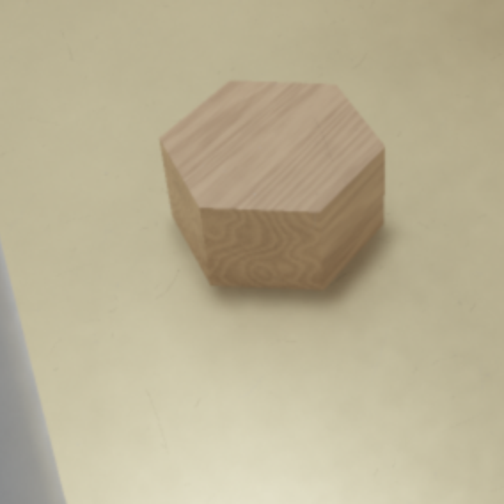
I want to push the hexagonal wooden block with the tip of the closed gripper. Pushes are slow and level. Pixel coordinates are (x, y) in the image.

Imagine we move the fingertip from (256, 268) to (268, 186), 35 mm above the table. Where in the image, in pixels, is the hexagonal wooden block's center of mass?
(275, 182)

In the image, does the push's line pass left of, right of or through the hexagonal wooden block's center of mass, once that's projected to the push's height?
Through it

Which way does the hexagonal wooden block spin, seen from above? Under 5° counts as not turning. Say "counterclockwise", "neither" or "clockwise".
neither
